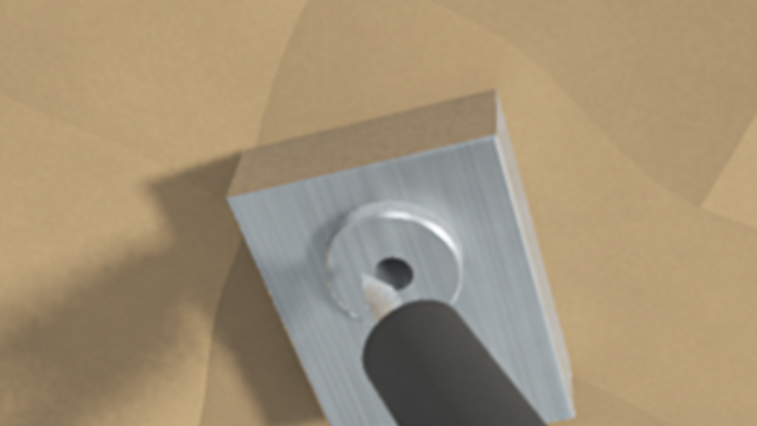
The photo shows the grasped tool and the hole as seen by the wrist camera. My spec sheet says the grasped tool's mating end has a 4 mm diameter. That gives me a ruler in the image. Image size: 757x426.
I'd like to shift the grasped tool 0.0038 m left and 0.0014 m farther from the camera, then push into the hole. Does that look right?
No. That move goes the wrong way. Swing the grasped tool's tail end 24° left and 6° farther from the camera, pivoting on its tip. Move the grasped tool 0.0038 m right and 0.0014 m farther from the camera. Then guide it straight in.
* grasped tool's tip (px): (363,275)
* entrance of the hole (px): (393,274)
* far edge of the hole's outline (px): (390,290)
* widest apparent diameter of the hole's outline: 41 px
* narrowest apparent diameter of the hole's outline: 34 px
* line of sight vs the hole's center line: 34°
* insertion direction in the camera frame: [0.01, -0.62, 0.79]
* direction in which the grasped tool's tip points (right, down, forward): [-0.41, -0.55, 0.73]
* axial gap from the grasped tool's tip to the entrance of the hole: 0.0034 m
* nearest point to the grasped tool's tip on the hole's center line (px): (391,288)
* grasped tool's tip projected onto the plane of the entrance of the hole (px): (365,260)
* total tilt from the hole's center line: 25°
